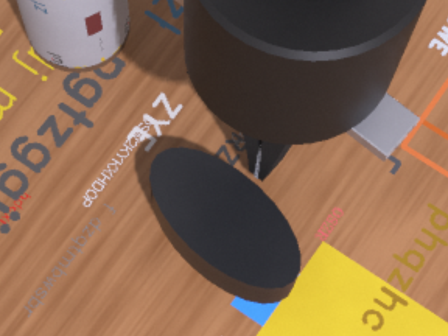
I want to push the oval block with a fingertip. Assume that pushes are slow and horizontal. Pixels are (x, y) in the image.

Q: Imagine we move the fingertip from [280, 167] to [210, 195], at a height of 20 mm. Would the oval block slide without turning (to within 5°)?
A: No
